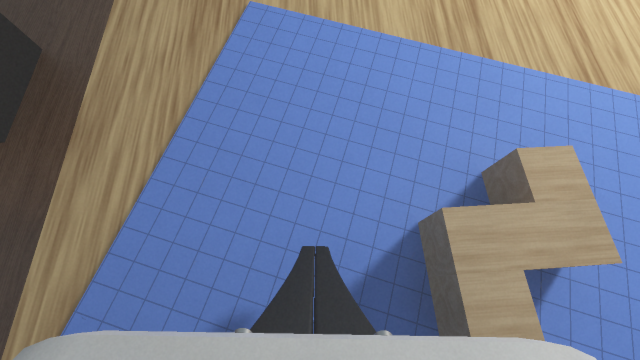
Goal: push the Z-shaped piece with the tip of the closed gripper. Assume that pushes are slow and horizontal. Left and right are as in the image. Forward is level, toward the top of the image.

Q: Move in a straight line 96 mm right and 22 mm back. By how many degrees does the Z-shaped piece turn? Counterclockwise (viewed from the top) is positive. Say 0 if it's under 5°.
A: 36

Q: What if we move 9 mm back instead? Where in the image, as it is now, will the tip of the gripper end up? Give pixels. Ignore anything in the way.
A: (314, 269)
